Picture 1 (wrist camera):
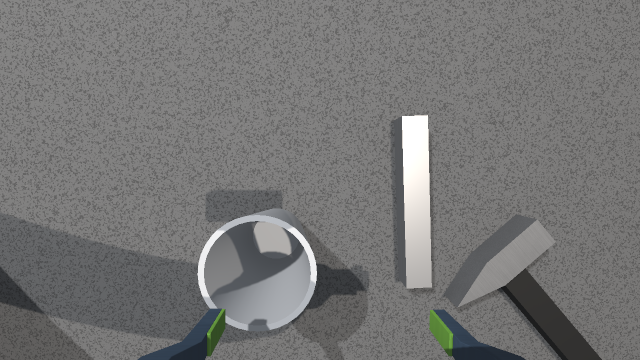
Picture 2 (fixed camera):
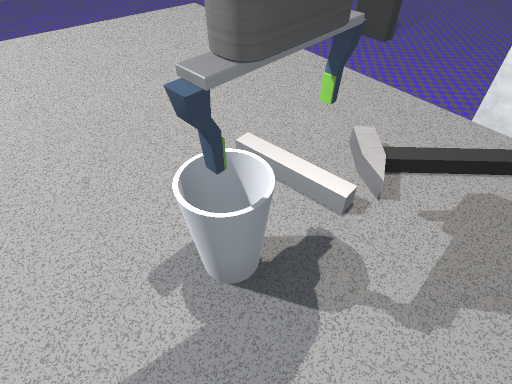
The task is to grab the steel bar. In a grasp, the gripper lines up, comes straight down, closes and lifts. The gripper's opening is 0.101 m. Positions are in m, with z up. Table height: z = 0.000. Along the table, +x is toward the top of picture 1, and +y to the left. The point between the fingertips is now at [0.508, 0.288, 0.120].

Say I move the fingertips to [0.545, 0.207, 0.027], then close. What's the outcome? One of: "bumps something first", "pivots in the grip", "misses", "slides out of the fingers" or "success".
misses
